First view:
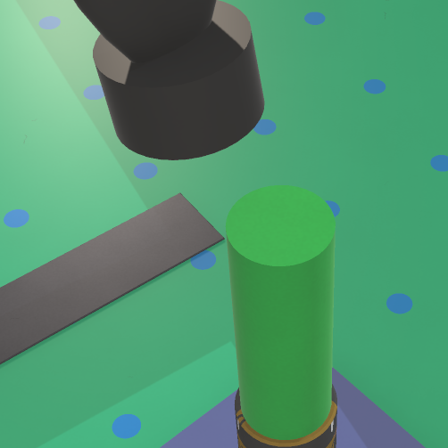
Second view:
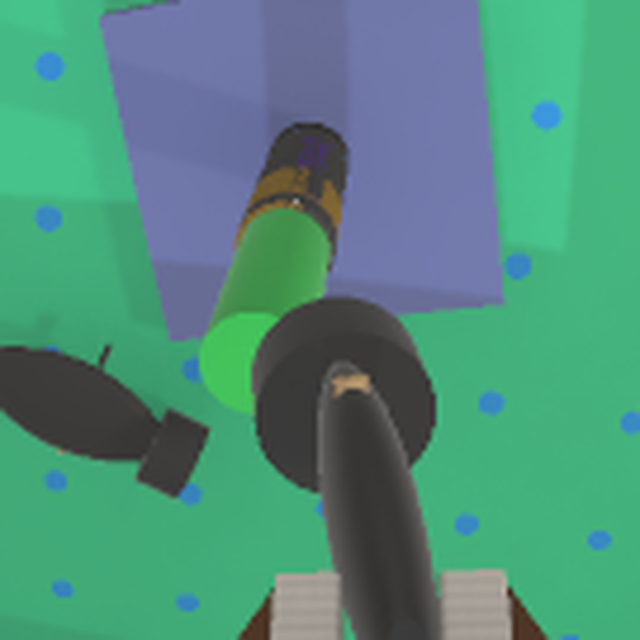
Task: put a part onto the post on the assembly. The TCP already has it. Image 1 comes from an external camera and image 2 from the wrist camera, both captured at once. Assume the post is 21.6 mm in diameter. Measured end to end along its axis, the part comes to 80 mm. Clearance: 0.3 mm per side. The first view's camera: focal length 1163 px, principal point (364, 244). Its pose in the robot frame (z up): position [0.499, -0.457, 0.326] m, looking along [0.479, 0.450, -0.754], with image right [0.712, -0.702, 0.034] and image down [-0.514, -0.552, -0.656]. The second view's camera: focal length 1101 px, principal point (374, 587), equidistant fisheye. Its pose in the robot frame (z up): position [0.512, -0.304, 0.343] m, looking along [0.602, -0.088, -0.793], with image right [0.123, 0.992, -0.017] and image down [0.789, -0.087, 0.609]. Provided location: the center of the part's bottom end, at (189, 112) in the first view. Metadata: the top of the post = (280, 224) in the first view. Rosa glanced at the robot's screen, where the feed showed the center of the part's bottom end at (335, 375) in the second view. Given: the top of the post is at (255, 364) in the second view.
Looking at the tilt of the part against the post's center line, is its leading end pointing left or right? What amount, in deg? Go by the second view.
Left, 7.9°

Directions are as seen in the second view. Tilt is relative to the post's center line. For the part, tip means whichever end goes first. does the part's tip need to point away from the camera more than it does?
no

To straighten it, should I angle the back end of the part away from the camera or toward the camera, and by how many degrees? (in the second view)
Away from the camera, 4.1 degrees

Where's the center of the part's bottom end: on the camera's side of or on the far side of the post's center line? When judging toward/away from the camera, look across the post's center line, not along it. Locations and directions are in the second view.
Camera's side
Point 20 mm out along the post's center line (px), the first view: (278, 151)
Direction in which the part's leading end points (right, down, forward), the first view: [0.09, 0.72, 0.69]
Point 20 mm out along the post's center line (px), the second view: (242, 414)
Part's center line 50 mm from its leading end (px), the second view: (375, 533)
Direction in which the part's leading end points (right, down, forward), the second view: [-0.13, -0.57, 0.81]
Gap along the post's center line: 21.9 mm
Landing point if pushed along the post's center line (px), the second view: (341, 322)
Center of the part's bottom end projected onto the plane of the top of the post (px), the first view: (198, 193)
